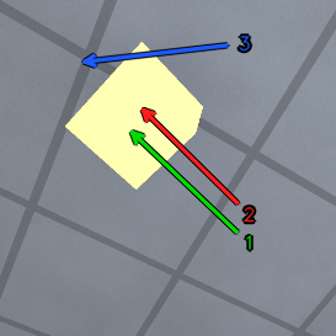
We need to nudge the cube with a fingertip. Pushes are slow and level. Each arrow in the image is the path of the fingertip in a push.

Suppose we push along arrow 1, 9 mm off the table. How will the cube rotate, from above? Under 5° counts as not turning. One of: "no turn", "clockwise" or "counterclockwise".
clockwise
